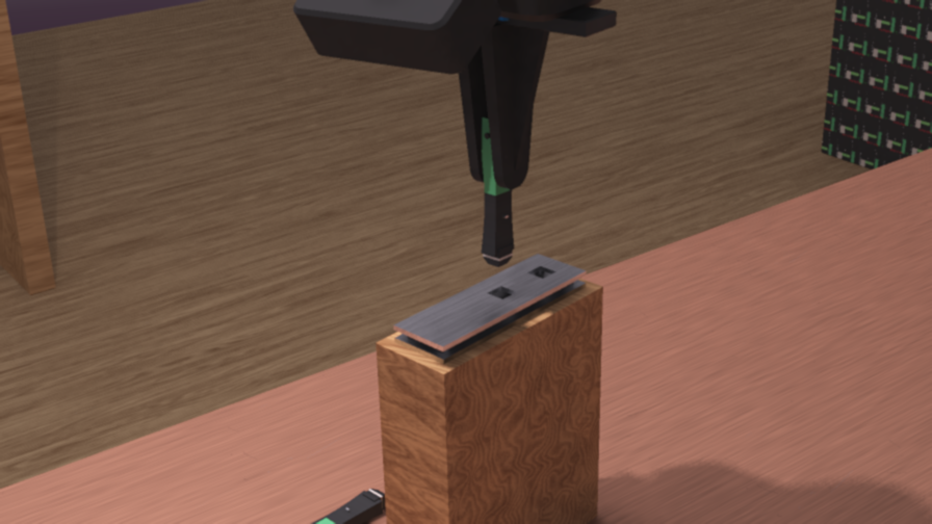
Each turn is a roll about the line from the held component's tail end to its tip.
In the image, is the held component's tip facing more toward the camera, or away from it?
away
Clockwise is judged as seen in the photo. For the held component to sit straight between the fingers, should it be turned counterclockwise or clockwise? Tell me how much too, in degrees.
counterclockwise, 3 degrees
